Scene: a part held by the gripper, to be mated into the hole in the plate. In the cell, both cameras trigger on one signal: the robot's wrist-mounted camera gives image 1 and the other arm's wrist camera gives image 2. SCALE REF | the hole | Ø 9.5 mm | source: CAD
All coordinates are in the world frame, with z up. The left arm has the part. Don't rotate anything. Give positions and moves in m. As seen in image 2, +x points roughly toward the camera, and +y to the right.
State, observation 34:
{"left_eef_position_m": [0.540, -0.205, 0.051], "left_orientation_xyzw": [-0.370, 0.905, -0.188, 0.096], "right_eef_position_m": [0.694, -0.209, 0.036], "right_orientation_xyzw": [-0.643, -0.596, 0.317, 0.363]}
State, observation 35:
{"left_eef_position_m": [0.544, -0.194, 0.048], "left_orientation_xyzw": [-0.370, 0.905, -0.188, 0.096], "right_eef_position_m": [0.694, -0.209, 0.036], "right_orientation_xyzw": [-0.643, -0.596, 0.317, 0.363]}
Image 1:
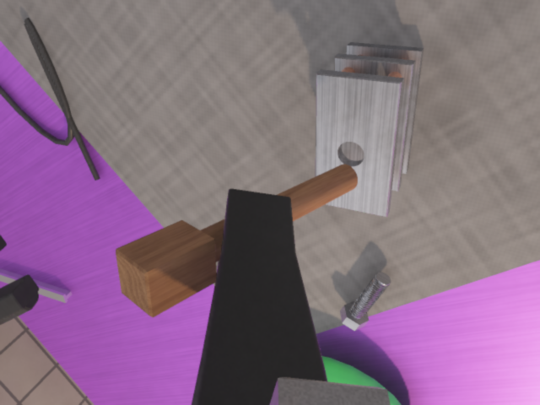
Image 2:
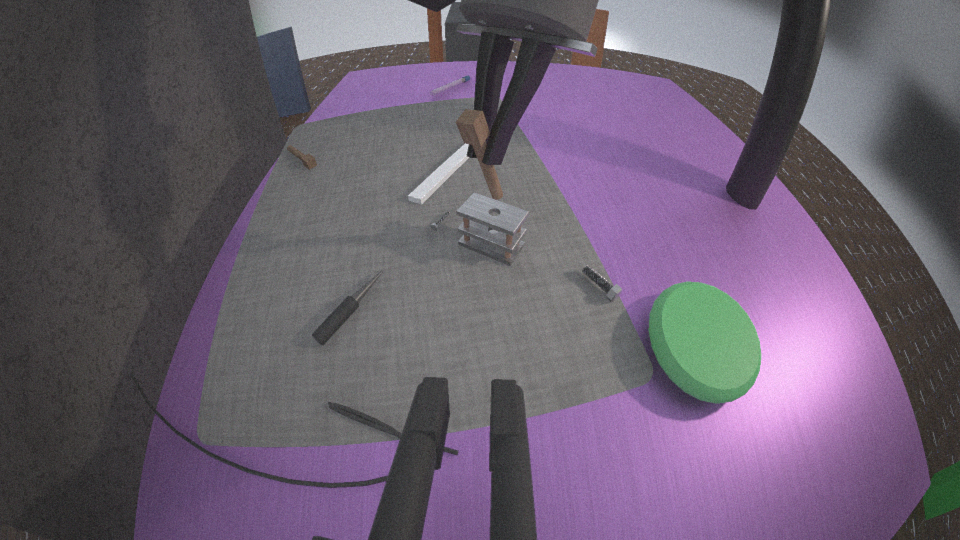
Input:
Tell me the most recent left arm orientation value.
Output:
[-0.370, 0.905, -0.188, 0.096]

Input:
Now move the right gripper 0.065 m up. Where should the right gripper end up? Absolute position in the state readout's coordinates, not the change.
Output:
[0.694, -0.209, 0.101]

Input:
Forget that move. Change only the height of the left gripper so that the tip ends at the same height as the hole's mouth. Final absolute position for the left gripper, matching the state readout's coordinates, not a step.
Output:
[0.544, -0.194, 0.033]
